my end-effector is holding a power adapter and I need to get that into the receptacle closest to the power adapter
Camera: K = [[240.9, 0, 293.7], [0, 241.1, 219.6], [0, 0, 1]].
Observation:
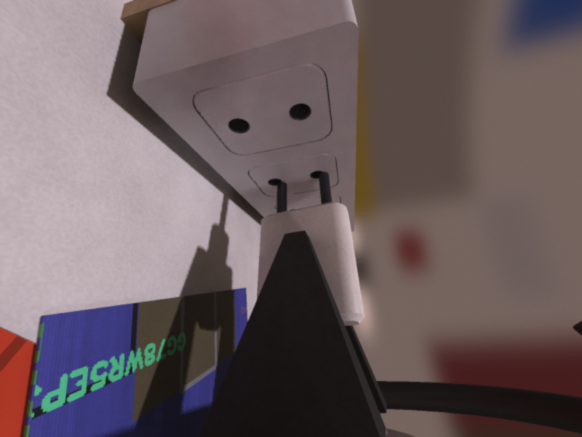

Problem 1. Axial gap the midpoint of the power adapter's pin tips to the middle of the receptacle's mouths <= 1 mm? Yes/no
Yes

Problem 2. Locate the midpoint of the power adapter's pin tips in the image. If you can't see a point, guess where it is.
(302, 179)

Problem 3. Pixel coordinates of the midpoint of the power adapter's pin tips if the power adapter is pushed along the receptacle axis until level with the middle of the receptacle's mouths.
(302, 178)

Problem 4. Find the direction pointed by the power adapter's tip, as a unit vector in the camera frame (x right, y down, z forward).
[-0.02, -0.86, 0.50]

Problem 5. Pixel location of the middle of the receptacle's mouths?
(295, 178)

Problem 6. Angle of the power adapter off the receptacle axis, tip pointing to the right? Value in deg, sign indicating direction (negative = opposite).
+2

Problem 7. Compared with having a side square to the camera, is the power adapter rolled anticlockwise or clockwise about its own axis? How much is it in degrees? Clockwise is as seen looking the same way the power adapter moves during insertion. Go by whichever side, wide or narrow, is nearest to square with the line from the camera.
Anticlockwise, 15°

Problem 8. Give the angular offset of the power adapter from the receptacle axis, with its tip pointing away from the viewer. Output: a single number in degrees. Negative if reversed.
+11

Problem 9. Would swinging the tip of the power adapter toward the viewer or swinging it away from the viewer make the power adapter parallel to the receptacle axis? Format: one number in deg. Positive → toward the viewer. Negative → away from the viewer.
+11

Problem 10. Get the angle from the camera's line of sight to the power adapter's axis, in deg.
50°

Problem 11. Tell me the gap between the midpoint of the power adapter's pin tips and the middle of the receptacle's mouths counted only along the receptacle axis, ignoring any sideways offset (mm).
0.6 mm
